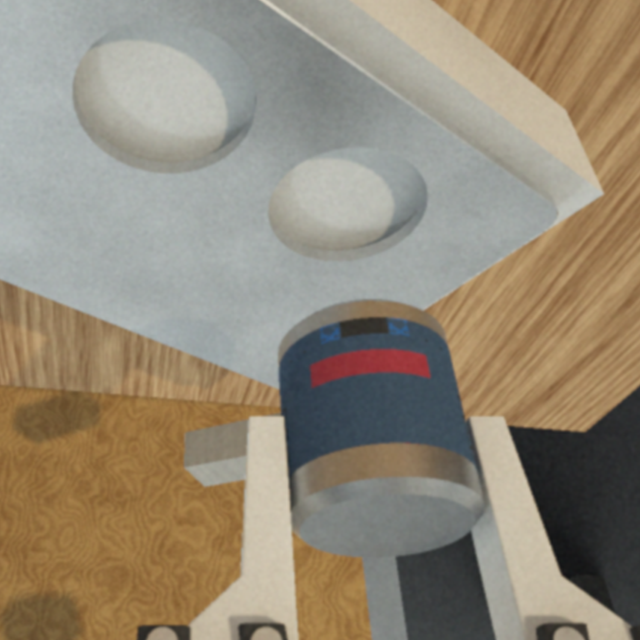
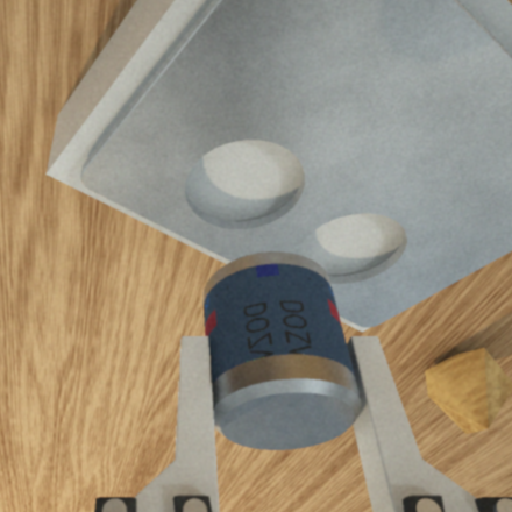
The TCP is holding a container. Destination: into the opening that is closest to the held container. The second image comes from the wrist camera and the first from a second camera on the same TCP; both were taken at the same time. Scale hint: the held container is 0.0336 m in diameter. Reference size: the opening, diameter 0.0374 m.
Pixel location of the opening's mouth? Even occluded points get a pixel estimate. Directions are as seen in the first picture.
[347, 209]

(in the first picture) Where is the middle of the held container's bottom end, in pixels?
[359, 343]

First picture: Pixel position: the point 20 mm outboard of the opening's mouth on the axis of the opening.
[356, 273]

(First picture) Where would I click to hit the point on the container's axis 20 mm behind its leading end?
[372, 431]

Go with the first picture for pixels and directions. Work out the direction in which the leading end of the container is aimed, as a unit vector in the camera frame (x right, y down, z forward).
[0.00, -0.80, 0.60]

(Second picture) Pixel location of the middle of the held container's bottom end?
[264, 287]

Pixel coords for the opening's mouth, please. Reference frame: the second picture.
[244, 188]

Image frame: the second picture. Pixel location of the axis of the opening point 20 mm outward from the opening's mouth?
[251, 234]

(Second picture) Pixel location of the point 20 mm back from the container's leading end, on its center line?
[275, 352]

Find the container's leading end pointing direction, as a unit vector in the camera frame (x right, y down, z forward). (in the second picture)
[0.00, -0.75, 0.66]

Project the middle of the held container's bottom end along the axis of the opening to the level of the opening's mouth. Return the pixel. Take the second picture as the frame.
[249, 189]

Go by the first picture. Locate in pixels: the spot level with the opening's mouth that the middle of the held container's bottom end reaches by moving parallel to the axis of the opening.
[340, 207]

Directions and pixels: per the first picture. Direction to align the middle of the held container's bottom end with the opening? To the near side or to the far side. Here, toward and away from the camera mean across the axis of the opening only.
Far side

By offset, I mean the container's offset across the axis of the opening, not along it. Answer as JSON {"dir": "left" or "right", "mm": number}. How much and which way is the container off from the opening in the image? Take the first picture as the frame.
{"dir": "left", "mm": 1}

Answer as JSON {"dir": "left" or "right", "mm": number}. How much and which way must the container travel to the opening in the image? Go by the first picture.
{"dir": "right", "mm": 1}

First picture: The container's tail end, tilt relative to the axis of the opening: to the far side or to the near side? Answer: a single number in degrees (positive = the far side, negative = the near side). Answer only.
0.2
